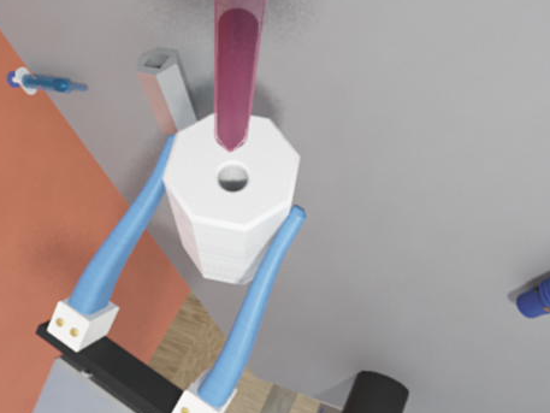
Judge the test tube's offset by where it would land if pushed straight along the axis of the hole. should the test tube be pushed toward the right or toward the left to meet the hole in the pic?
toward the right
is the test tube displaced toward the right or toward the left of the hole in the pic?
toward the left
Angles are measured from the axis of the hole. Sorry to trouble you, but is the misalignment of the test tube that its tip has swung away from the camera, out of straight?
Yes
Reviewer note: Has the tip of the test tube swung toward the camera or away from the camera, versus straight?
The tip has swung 3° away from the camera.
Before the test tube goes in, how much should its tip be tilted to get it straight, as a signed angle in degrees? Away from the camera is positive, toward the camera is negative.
-3°
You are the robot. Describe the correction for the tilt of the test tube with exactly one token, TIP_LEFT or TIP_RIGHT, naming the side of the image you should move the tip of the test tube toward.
TIP_RIGHT
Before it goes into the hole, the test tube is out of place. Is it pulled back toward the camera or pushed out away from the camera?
Pushed out
